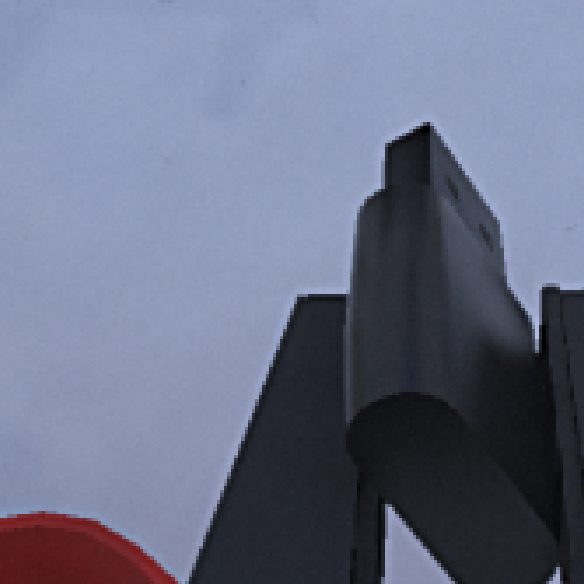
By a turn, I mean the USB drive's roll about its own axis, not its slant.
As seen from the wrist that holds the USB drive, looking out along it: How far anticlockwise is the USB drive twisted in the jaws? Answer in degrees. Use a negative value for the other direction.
30

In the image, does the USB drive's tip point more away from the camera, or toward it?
away

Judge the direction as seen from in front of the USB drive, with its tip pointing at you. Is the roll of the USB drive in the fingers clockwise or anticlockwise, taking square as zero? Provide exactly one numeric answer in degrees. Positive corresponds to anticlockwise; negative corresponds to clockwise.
-30

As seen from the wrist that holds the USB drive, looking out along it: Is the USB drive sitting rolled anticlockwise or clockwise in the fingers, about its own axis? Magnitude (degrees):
30° anticlockwise
